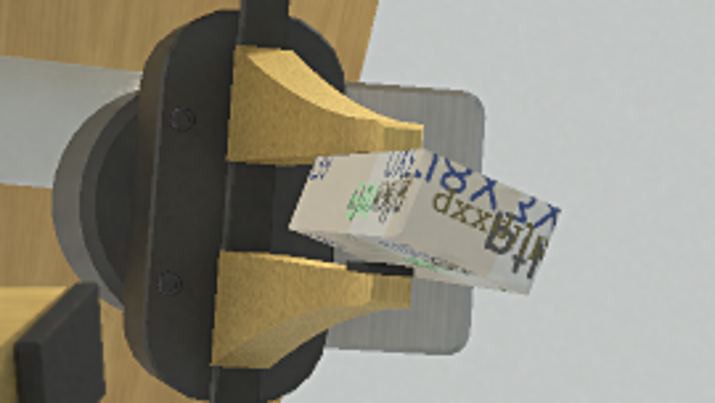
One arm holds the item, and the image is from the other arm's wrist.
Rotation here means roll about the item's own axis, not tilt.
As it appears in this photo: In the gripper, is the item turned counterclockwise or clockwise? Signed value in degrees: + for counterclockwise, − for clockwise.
-18

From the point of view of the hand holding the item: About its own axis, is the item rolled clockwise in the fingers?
No

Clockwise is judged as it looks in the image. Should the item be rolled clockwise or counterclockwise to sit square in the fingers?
Counterclockwise
